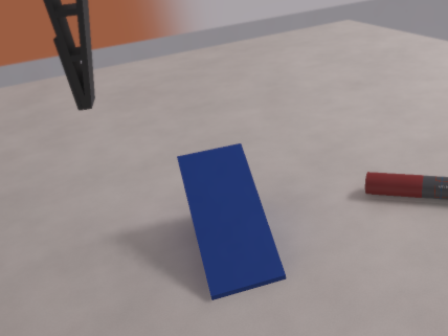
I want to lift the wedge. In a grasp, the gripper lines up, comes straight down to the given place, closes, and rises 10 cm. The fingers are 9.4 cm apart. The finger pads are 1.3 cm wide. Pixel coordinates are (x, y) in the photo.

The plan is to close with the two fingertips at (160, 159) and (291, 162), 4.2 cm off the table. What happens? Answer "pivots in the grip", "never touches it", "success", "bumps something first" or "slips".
slips
